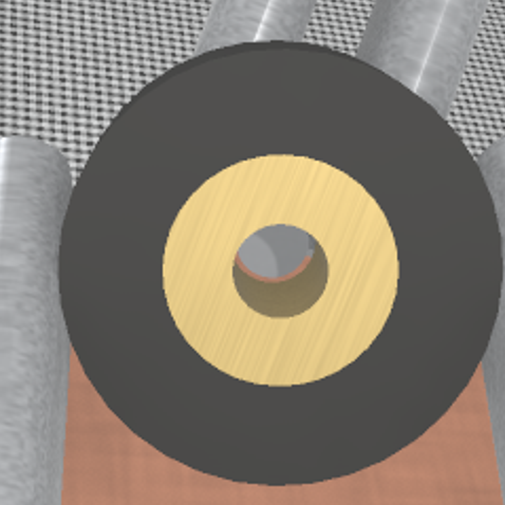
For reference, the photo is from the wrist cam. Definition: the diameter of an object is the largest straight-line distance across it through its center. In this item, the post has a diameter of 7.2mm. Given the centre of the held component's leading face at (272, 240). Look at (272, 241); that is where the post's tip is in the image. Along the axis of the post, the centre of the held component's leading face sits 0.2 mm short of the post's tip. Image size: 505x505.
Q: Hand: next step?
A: It's lined up and straight, so push it straight on.
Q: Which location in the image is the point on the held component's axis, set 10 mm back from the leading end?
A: (278, 262)
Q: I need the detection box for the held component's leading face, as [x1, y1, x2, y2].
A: [72, 40, 472, 433]
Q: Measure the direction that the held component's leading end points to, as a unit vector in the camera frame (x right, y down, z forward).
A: [0.00, -0.11, 0.99]
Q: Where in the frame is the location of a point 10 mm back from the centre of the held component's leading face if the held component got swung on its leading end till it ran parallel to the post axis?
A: (278, 262)
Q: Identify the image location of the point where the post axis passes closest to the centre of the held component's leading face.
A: (272, 242)
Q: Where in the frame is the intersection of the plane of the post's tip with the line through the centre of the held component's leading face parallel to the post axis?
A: (272, 239)
